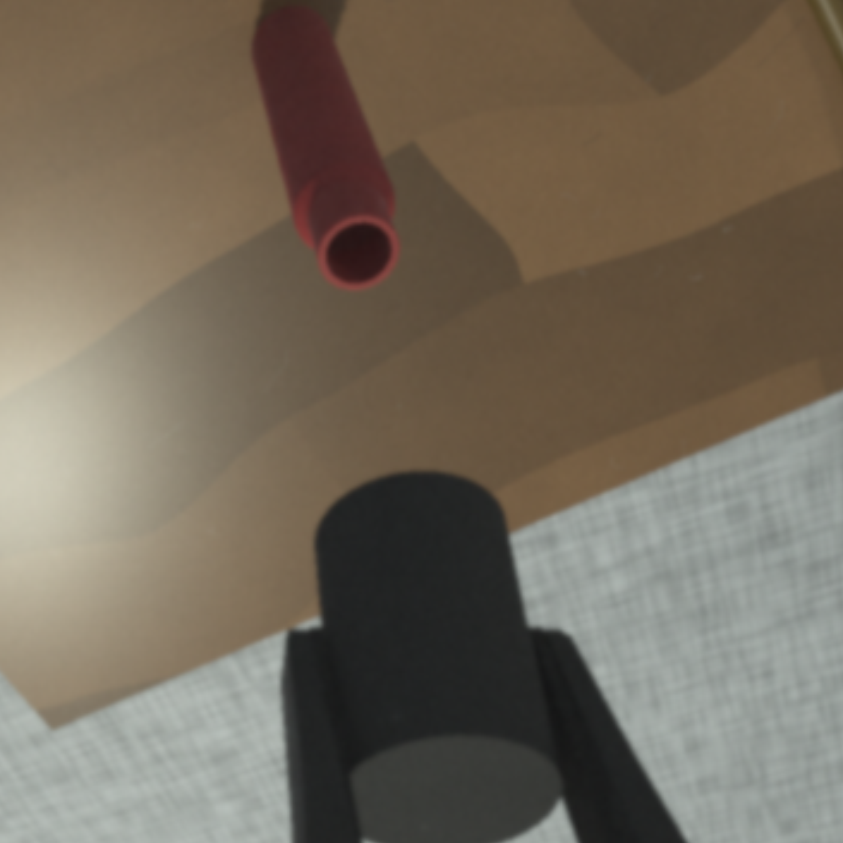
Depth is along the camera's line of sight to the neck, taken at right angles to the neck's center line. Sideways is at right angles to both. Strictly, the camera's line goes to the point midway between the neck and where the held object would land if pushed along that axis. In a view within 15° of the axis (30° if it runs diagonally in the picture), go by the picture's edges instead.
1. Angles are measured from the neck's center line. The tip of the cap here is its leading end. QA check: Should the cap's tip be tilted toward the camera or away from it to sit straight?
The tip should be tilted 8° away from the camera.

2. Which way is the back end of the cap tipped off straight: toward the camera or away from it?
The back end is tipped away from the camera.

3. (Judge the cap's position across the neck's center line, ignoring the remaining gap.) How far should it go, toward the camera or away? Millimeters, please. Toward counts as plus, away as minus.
-14.4 mm

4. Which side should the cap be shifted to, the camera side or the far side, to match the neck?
The far side, 14.4 mm.

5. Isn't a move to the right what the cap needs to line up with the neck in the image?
Yes

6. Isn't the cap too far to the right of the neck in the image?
No

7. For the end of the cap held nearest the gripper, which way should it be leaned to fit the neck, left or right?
right

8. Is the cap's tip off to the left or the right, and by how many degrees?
The right, 6°
